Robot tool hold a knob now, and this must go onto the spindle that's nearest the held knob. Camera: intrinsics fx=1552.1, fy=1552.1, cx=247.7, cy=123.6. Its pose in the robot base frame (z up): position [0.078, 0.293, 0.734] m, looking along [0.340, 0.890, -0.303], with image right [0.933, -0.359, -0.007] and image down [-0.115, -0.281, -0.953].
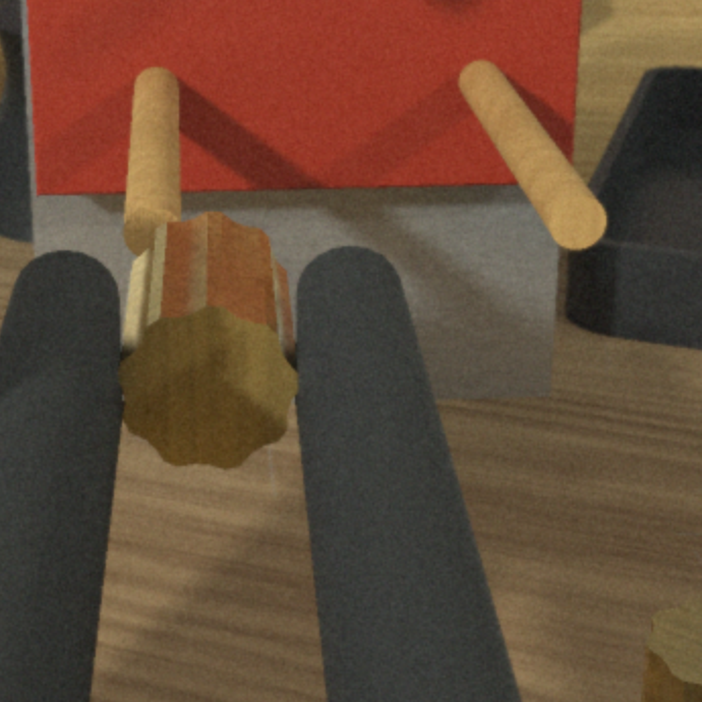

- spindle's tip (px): (152, 233)
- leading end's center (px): (208, 284)
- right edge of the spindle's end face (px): (181, 232)
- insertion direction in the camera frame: [-0.05, -0.30, 0.95]

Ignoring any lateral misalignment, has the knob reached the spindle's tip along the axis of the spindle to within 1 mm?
no
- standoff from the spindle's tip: 10.4 mm
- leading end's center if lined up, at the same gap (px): (151, 274)
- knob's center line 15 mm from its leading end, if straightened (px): (212, 355)
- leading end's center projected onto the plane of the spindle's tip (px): (206, 242)

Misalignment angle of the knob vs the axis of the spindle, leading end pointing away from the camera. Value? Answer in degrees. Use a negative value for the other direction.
0.0

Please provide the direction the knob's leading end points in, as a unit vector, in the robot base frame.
[0.34, 0.94, 0.00]

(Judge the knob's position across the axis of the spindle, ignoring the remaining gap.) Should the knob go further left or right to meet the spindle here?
left

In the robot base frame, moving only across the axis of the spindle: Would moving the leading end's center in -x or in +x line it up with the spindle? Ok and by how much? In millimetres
-x, 5.1 mm

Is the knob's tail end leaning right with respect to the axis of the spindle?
no

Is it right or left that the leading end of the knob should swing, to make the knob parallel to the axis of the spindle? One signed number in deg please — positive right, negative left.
-1.5

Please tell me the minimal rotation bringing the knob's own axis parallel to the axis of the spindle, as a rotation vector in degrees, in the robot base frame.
[0, 0, 2]

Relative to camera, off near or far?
Far

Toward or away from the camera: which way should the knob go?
Toward the camera
